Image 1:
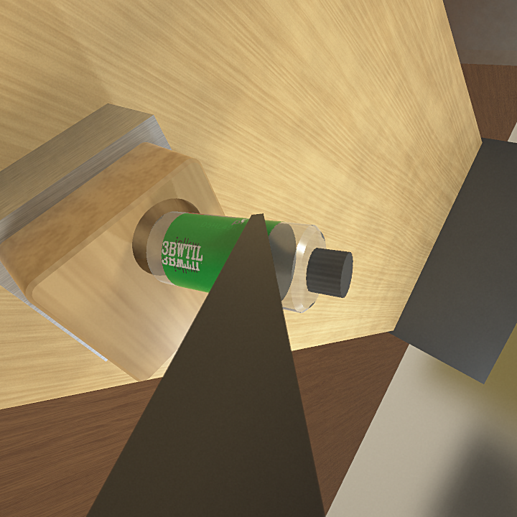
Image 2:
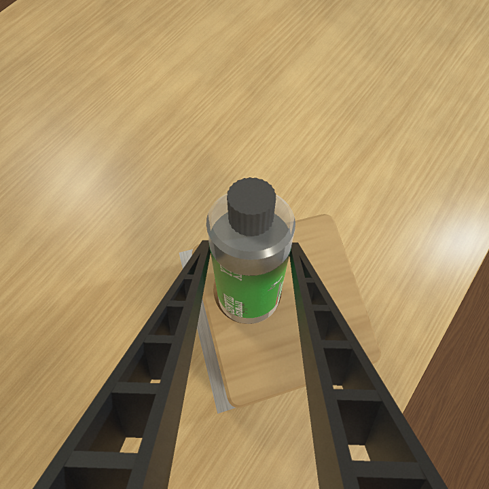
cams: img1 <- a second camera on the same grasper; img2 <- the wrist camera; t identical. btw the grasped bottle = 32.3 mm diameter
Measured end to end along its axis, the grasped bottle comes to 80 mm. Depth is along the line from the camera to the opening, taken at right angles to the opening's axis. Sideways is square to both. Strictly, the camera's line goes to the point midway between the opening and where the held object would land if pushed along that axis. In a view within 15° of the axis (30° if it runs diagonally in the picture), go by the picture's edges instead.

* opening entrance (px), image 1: [170, 238]
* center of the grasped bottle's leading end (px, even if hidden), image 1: [170, 247]
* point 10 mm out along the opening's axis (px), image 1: [183, 245]
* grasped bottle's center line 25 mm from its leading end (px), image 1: [216, 254]
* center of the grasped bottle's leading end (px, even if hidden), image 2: [248, 295]
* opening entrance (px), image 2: [247, 288]
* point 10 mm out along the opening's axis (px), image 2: [249, 286]
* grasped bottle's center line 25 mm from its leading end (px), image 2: [249, 273]
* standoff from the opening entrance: 6.4 mm
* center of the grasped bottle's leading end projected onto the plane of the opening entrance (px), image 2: [247, 296]
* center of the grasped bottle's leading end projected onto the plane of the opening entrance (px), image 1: [162, 242]

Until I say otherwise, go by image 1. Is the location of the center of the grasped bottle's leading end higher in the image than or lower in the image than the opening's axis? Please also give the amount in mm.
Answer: lower, 3.6 mm

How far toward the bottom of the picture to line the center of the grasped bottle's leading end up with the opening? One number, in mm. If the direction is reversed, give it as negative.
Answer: -3.6

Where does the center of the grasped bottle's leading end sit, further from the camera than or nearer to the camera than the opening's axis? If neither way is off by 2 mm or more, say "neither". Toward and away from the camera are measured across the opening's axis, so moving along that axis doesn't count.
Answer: nearer

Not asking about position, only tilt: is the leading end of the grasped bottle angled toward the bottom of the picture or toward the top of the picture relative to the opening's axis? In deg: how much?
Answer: down, 18.0 deg

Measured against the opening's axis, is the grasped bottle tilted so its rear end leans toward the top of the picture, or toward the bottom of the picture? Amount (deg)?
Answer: up, 18.0 deg

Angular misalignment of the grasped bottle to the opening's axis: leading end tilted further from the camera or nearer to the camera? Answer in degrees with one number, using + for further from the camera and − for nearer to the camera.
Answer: -5.9

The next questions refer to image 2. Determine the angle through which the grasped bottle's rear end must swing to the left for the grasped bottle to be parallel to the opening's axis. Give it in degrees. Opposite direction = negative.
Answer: -5.5
